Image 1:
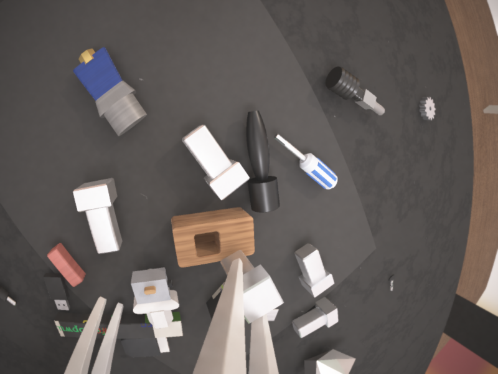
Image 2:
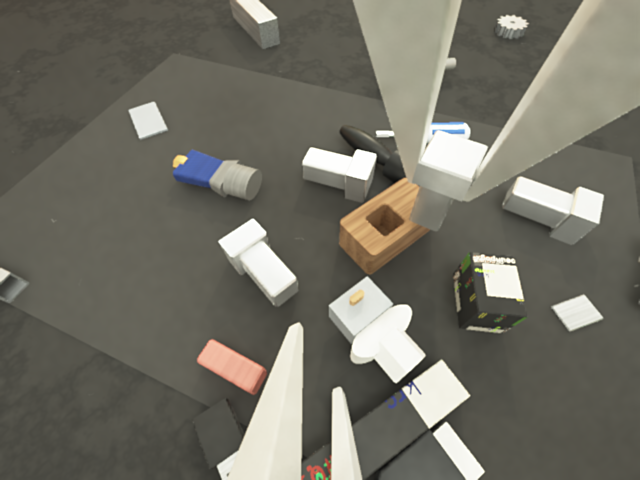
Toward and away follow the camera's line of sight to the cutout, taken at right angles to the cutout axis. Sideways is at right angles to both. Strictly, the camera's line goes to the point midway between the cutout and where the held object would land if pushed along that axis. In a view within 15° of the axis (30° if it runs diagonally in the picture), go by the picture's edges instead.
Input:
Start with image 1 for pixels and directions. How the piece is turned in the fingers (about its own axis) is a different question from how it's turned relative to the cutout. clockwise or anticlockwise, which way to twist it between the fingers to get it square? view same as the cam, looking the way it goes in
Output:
anticlockwise
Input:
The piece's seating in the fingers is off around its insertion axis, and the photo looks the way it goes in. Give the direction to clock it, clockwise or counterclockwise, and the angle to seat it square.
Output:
counterclockwise, 4°
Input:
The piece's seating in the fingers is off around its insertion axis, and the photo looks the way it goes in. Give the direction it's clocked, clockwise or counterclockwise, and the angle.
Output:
clockwise, 4°
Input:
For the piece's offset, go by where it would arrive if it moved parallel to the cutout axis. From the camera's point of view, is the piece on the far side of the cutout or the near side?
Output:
The far side
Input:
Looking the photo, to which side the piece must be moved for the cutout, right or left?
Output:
Left
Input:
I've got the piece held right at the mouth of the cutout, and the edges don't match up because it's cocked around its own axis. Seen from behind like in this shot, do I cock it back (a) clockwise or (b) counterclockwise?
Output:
a
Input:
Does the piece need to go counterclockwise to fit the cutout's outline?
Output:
No
